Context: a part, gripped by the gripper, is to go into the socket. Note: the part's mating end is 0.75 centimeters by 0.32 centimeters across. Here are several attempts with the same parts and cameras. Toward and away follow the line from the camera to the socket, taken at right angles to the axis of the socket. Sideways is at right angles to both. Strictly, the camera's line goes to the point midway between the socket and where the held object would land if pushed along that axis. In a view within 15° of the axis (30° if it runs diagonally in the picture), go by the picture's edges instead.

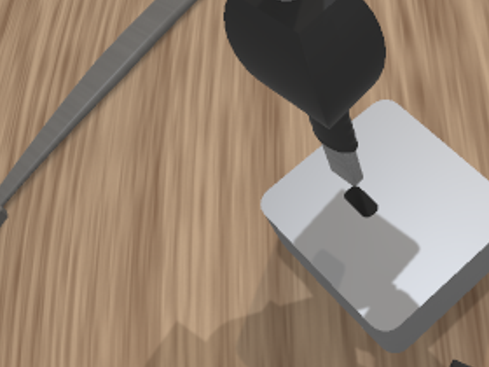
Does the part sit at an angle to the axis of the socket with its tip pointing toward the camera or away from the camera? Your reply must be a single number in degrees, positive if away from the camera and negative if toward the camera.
0.5

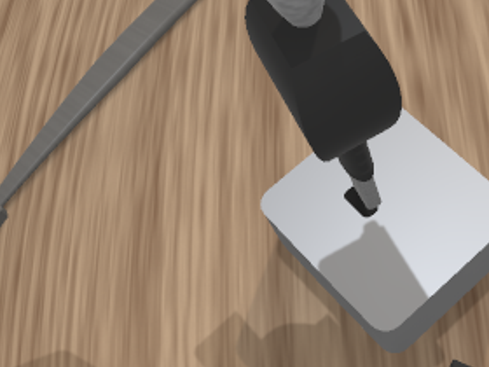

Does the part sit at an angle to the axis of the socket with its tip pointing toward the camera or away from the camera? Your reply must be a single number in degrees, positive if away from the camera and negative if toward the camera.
1.9

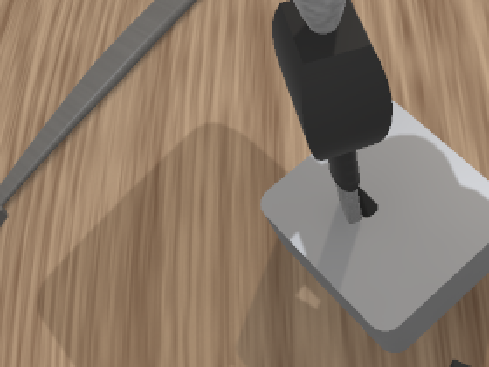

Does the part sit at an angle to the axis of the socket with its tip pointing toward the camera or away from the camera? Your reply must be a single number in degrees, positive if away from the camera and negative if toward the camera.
-3.1

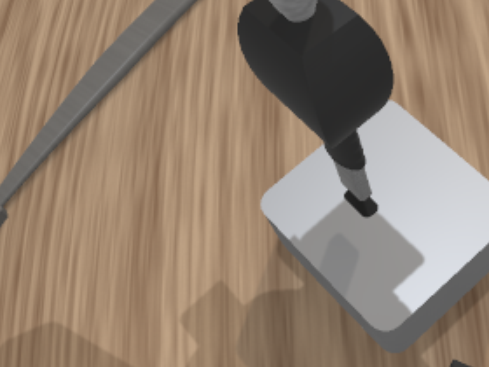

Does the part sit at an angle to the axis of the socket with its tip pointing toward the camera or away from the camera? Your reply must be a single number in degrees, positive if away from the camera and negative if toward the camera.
0.0

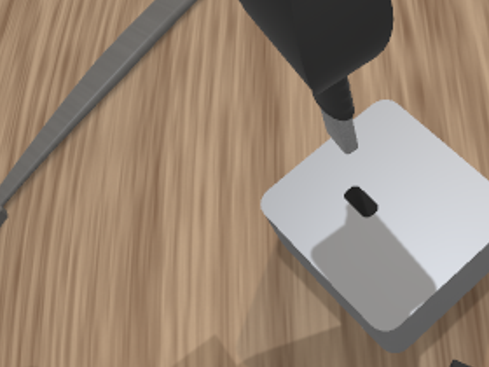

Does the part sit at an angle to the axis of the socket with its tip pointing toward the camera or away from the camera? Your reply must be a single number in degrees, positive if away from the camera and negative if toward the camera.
4.4

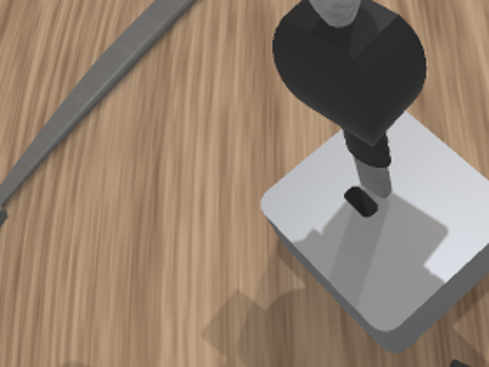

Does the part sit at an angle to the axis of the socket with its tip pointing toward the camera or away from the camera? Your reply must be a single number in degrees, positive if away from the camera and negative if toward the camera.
0.5

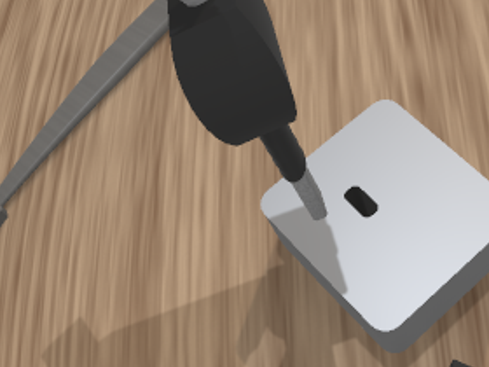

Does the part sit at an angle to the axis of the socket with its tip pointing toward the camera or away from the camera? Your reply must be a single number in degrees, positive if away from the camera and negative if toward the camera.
-10.9
